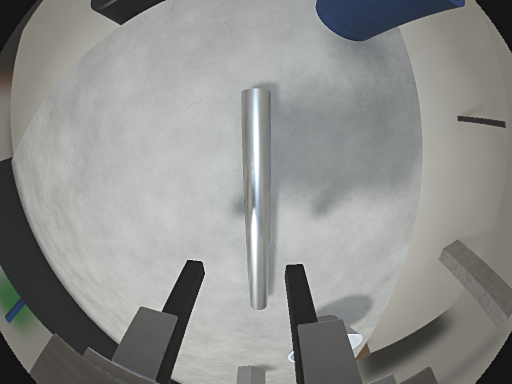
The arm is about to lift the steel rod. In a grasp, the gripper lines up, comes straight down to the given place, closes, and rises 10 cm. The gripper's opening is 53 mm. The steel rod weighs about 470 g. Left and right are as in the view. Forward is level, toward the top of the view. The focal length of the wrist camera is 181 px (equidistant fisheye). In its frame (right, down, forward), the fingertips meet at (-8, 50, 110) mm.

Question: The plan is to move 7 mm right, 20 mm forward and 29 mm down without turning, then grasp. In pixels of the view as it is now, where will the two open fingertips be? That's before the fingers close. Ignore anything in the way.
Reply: (220, 220) and (291, 222)

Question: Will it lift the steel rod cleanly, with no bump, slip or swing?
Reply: No.
